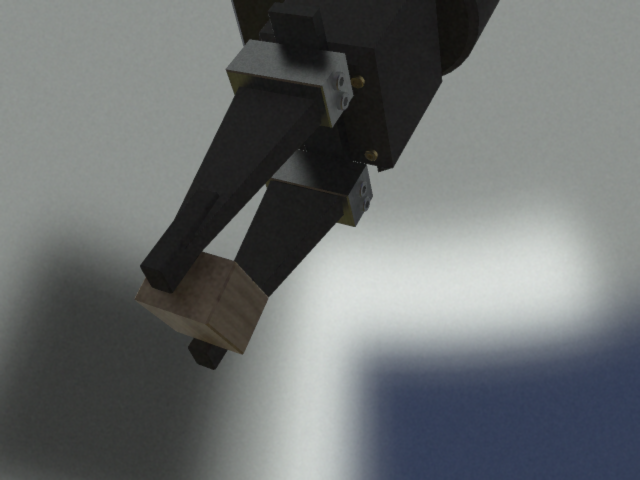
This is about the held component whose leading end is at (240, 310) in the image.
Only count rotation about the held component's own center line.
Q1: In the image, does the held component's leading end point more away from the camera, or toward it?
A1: Toward
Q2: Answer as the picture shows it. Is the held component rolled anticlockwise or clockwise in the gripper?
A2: Anticlockwise
